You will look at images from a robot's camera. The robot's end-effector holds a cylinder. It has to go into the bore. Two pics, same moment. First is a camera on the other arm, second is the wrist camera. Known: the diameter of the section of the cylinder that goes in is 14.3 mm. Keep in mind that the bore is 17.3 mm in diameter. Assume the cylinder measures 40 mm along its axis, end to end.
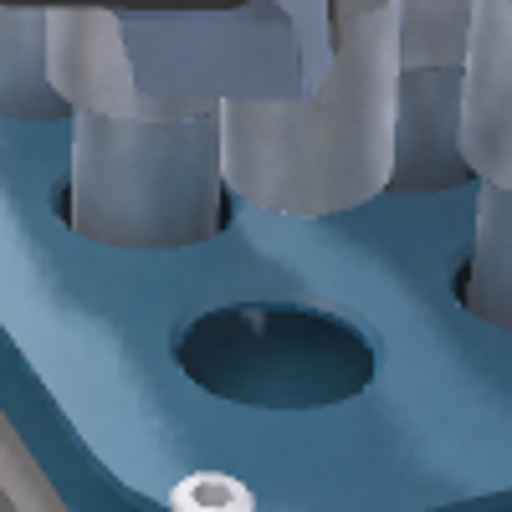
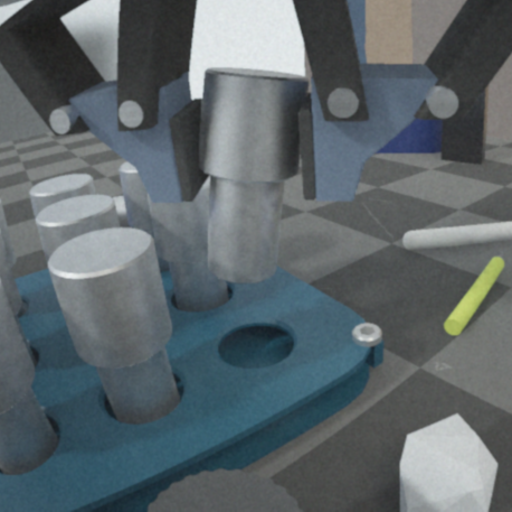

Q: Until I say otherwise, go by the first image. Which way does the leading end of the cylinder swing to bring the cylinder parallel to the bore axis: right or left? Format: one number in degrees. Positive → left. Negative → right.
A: 2

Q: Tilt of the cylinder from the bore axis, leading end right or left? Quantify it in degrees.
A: 2 deg right

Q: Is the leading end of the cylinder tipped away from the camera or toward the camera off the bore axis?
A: away

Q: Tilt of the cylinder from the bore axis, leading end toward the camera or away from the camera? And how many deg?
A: 9 deg away

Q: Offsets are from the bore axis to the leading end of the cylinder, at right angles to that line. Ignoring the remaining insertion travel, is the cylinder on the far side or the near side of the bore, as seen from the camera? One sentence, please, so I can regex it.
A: It is on the far side.

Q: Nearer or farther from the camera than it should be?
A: farther
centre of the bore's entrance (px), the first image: (276,346)
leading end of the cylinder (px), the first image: (305,169)
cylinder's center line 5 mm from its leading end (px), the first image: (306,122)
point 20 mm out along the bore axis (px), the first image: (288,149)
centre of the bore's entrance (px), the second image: (255,341)
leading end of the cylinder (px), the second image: (241,269)
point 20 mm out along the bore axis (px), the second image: (244,261)
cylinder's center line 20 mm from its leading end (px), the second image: (247,176)
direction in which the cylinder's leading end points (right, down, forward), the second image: [-0.14, 0.93, 0.34]
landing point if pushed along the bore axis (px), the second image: (251,337)
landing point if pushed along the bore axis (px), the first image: (293,342)
